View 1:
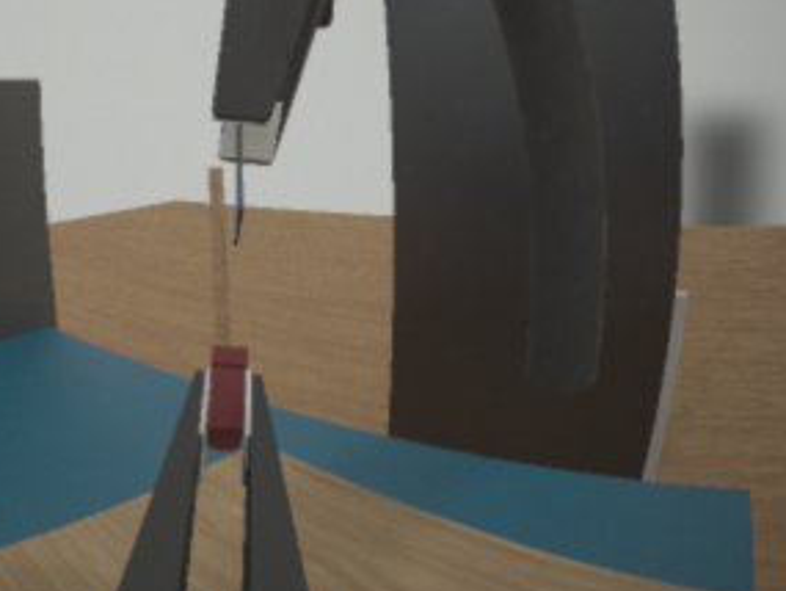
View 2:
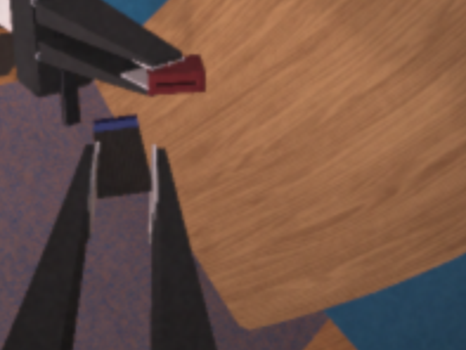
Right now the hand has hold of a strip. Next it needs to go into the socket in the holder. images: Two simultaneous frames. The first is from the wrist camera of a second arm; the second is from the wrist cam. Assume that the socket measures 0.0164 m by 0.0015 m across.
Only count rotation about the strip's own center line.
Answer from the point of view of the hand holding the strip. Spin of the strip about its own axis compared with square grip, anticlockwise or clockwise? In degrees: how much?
10° anticlockwise
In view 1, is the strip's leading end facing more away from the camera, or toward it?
Toward
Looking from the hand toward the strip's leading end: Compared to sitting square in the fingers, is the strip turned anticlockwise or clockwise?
Anticlockwise
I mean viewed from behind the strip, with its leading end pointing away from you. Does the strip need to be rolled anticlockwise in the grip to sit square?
No
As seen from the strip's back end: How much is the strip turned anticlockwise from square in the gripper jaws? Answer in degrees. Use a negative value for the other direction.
+10
